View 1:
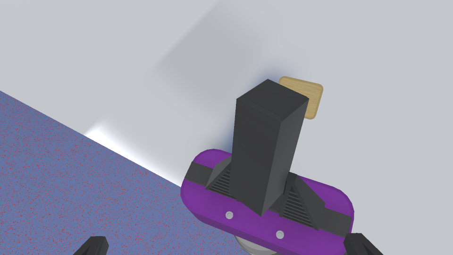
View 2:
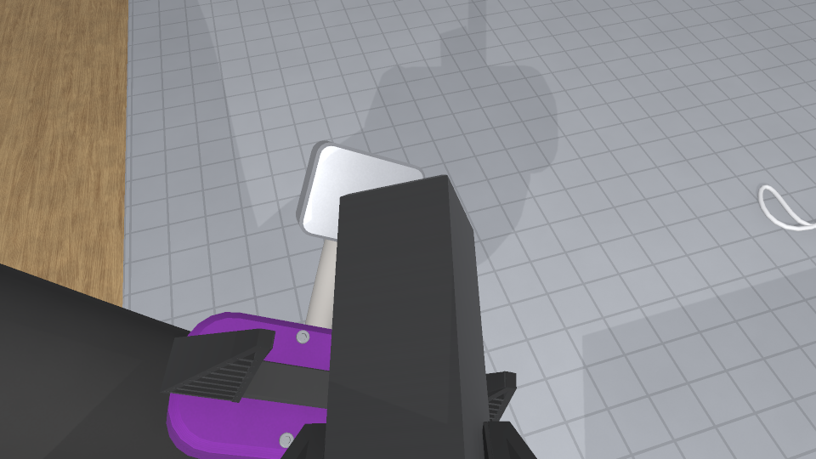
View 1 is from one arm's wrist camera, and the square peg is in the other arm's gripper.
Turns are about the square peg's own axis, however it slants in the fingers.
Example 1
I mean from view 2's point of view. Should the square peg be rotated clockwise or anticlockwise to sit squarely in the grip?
clockwise
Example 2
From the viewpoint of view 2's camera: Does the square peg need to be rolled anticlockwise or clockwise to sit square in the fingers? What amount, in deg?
19° clockwise
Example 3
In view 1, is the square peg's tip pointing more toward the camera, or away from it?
toward
